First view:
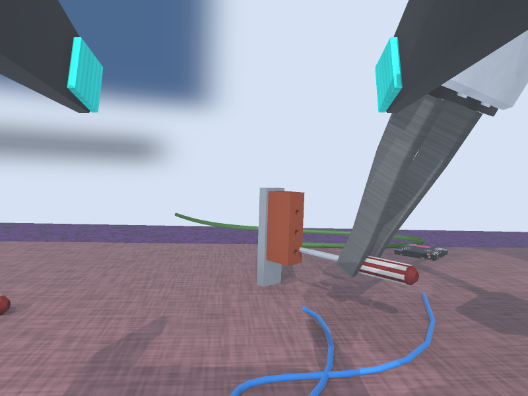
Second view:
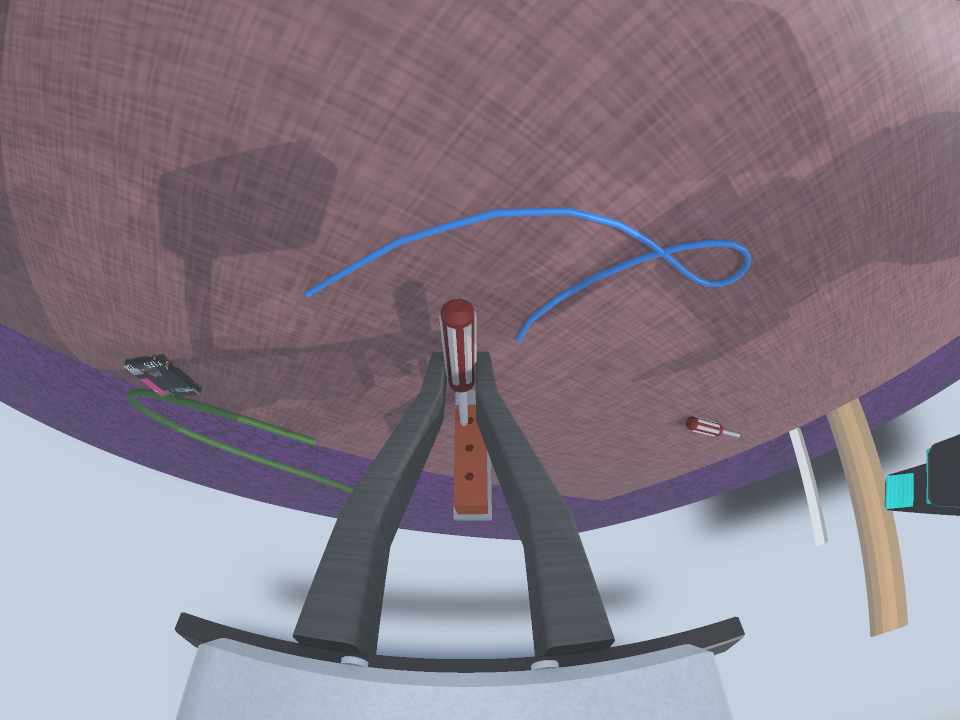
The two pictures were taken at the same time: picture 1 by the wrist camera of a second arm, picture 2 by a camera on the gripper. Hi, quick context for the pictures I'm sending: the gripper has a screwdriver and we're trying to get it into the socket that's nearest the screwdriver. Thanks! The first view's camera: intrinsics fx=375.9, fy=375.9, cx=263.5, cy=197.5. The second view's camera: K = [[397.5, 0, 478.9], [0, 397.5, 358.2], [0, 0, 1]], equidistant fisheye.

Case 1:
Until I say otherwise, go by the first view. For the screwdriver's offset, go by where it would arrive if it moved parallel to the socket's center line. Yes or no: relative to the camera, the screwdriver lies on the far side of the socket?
Yes

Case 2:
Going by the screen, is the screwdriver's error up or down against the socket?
The error is up on the screen.

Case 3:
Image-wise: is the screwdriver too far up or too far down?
Too far up

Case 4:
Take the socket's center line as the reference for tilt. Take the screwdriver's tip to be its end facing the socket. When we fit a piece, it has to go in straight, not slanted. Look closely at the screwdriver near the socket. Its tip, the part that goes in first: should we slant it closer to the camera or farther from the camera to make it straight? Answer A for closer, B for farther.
A
